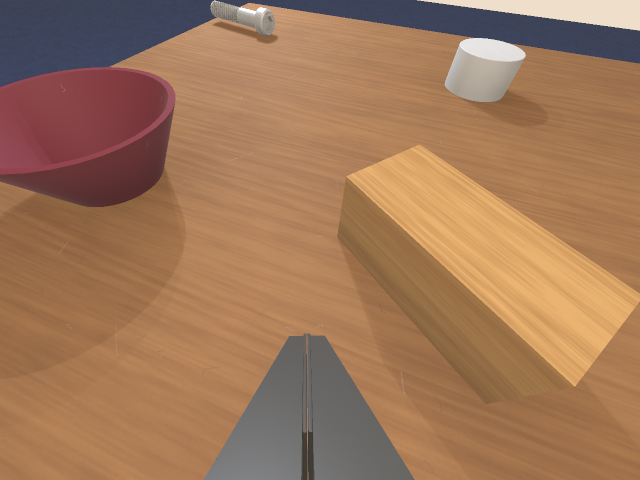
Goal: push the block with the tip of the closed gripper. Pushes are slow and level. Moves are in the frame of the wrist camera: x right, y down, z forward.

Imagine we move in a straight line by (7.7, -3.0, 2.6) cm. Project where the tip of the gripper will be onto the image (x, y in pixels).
(489, 257)

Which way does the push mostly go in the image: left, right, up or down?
right

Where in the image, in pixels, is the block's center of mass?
(448, 258)

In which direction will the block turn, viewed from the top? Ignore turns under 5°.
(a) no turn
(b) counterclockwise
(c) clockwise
b

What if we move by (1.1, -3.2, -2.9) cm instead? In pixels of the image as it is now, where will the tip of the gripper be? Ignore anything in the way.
(351, 265)

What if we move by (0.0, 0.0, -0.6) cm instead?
(306, 362)

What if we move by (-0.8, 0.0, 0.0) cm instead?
(283, 353)

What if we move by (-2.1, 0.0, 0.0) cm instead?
(244, 353)
